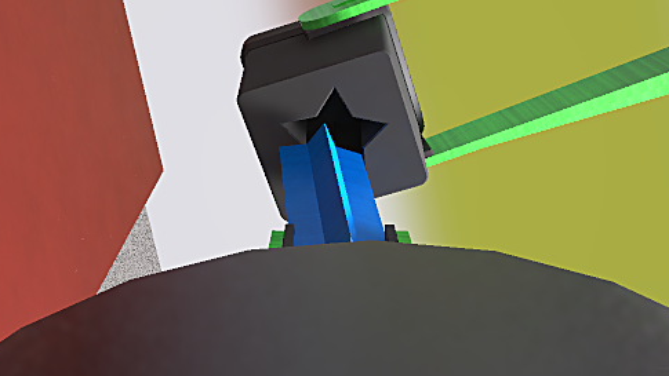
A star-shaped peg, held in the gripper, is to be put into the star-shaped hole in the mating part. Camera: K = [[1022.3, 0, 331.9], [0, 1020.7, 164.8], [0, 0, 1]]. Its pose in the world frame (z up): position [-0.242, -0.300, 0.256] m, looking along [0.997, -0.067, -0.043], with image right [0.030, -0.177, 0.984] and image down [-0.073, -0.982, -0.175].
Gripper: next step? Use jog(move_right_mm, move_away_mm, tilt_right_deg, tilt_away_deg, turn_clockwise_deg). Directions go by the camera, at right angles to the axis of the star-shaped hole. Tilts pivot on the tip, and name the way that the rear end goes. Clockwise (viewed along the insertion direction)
jog(3.3, -4.4, -5, 2, -8)

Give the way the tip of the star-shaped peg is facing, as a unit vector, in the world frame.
[0.94, 0.34, -0.06]

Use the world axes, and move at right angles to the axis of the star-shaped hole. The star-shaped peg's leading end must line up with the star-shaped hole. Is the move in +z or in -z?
+z

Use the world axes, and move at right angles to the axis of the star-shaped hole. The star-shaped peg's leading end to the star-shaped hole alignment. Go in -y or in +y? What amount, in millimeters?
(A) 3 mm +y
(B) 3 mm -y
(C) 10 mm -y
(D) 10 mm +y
A

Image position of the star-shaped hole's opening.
x=334, y=139

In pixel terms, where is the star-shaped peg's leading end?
x=318, y=161

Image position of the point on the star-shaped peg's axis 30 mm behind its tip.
x=330, y=224

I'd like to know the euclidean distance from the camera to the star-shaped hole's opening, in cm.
21.5 cm

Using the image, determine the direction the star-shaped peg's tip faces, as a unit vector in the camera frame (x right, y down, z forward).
[-0.09, -0.39, 0.92]

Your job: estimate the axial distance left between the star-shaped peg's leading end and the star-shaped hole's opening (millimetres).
2 mm

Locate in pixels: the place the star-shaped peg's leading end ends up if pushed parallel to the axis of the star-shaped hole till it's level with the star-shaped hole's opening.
x=318, y=158
